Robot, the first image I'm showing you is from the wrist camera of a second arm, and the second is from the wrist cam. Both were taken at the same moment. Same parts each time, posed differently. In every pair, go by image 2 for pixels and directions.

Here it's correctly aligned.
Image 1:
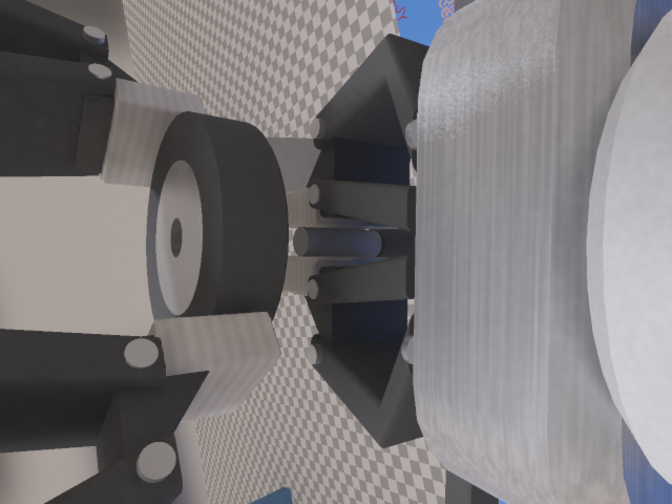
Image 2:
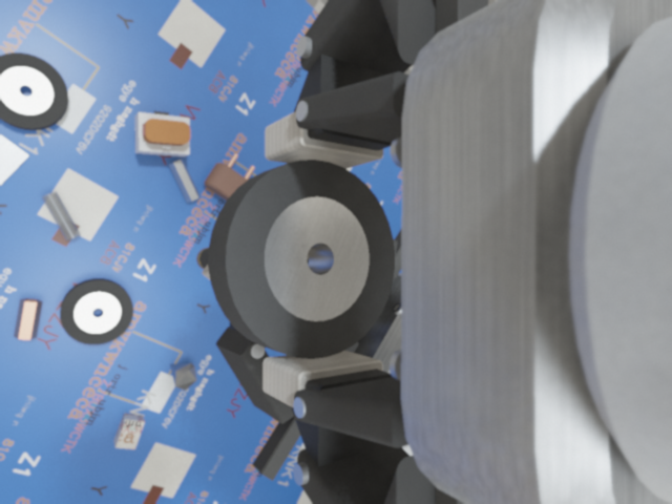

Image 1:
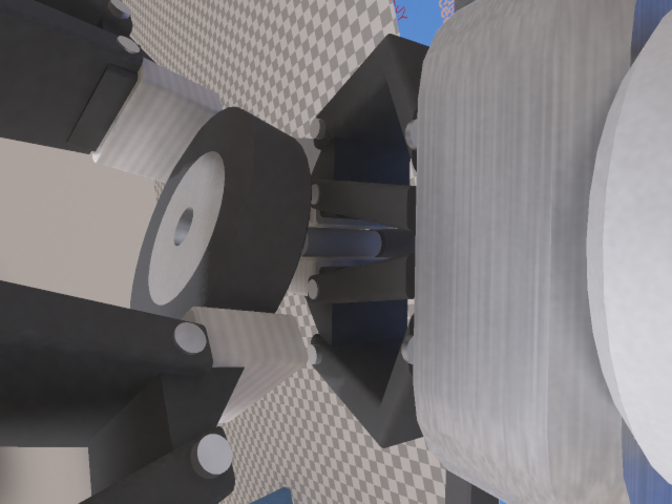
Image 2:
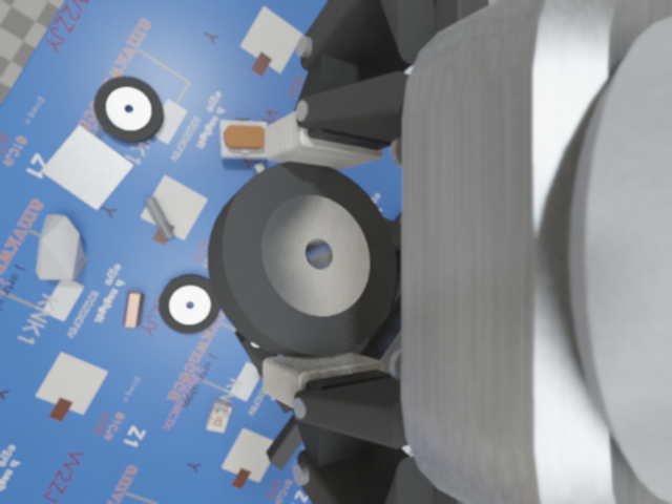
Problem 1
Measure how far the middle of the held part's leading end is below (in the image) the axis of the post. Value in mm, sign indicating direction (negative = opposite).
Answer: 5
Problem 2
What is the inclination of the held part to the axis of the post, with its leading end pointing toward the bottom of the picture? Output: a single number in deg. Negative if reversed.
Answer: 12
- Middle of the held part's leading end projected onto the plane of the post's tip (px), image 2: (281, 263)
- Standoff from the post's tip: 19 mm

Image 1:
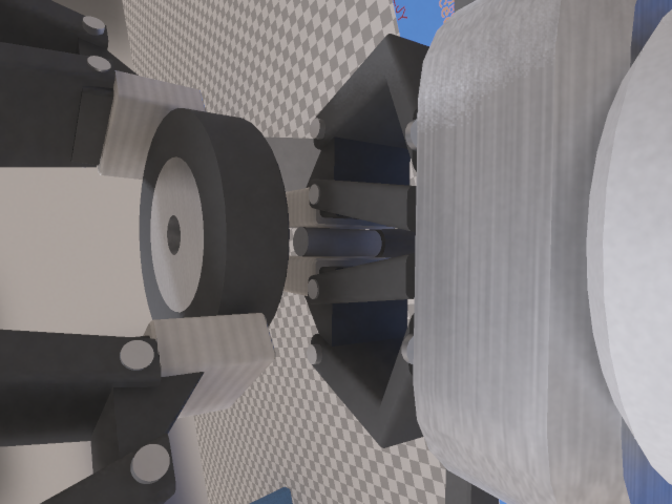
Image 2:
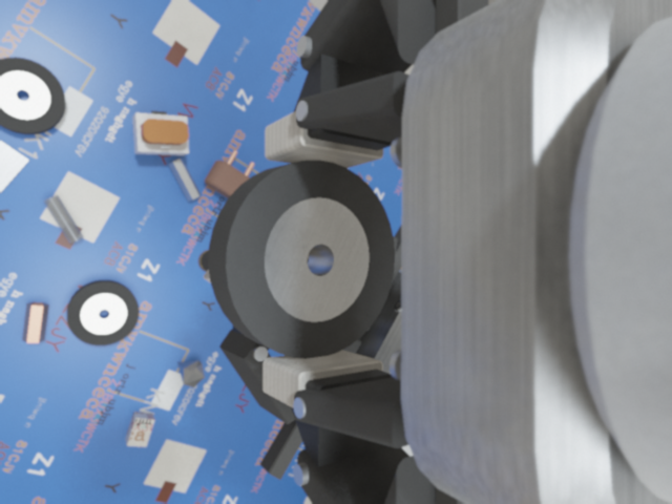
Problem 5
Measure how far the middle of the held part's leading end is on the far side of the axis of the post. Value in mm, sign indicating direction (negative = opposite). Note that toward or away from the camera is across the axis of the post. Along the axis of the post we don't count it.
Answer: 0
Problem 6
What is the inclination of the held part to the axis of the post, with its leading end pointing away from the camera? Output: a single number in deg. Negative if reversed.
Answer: -1
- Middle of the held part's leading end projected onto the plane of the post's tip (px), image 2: (268, 257)
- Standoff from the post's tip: 19 mm

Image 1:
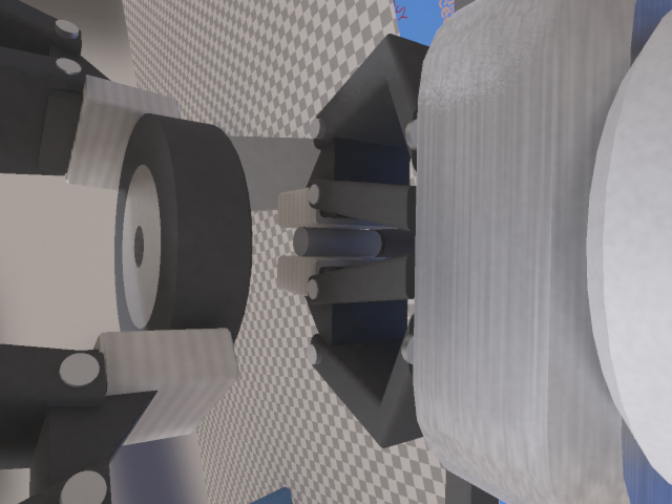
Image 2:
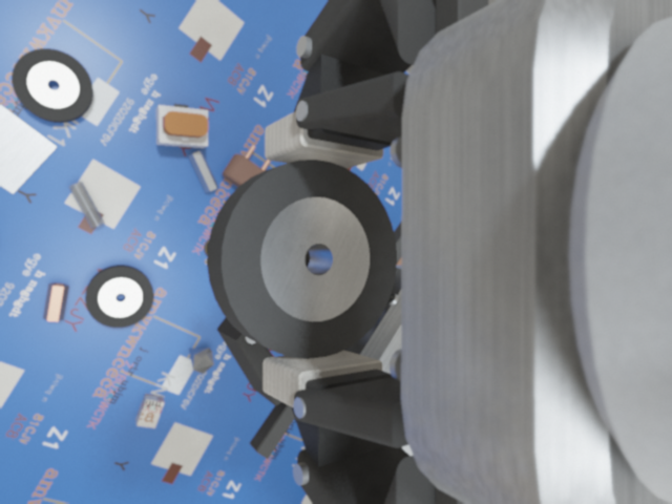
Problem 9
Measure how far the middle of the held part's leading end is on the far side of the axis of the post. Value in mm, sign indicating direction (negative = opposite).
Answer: -1
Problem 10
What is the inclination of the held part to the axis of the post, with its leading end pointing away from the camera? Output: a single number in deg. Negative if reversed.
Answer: 0
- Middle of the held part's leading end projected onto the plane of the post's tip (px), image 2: (263, 256)
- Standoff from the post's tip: 26 mm

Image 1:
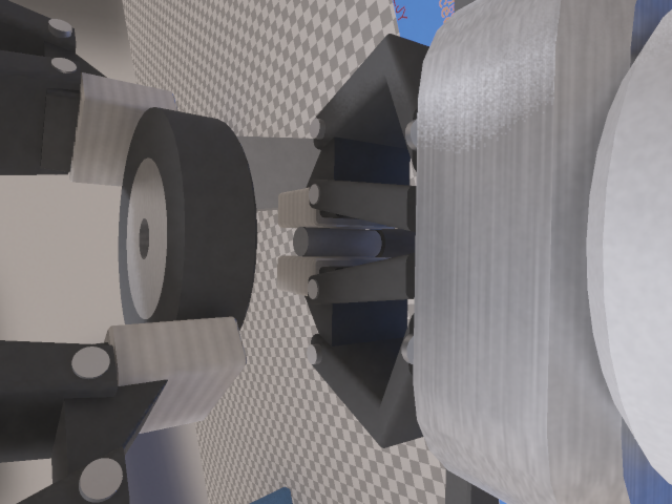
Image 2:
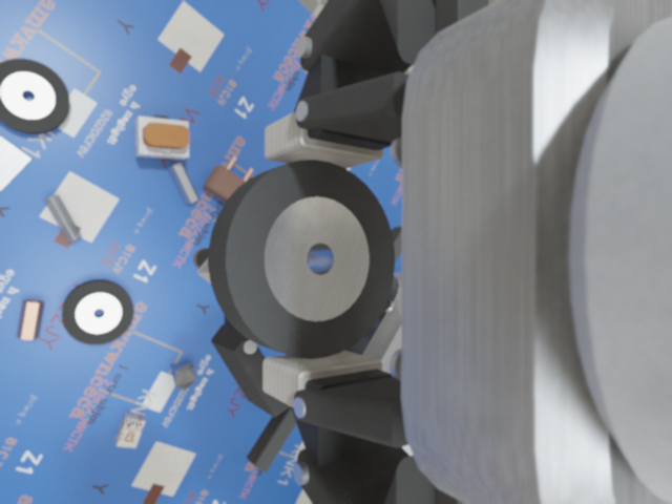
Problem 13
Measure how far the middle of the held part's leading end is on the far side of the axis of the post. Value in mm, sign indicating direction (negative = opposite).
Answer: 0
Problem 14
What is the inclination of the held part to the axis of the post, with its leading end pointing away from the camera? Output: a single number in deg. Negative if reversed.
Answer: 0
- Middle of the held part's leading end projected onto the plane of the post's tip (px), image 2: (260, 259)
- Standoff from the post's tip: 25 mm

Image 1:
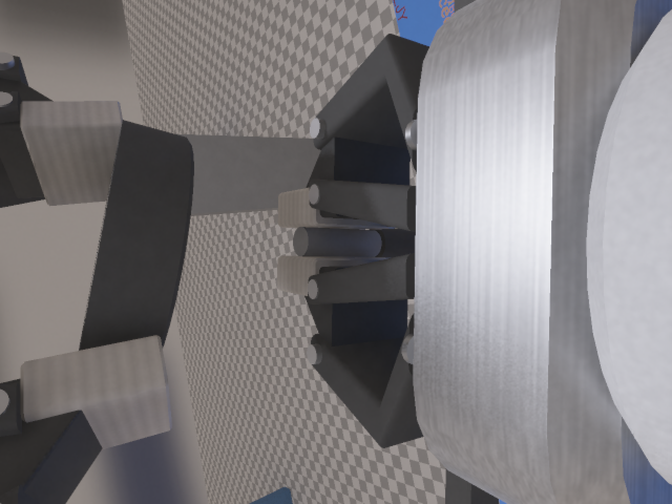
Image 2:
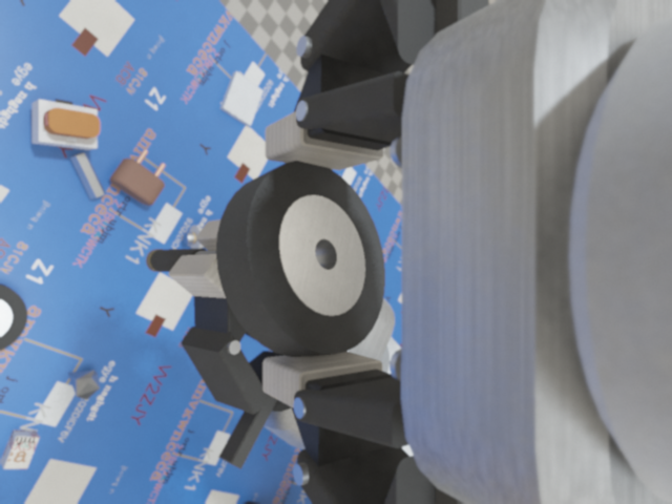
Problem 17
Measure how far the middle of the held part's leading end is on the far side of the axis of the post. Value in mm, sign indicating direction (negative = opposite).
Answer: -6
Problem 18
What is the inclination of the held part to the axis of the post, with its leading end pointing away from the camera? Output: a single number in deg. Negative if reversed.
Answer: 1
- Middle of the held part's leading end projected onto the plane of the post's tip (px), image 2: (226, 262)
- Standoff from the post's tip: 33 mm
